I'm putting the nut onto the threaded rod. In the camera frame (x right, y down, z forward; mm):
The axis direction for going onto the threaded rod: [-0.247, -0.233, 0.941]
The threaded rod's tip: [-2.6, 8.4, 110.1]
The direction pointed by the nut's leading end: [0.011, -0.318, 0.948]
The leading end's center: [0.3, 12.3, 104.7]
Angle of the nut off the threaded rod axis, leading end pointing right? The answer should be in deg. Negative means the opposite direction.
15
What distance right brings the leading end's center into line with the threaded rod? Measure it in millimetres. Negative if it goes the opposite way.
-1.3
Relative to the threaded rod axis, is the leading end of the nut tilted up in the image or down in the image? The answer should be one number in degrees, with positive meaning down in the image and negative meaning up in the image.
-5
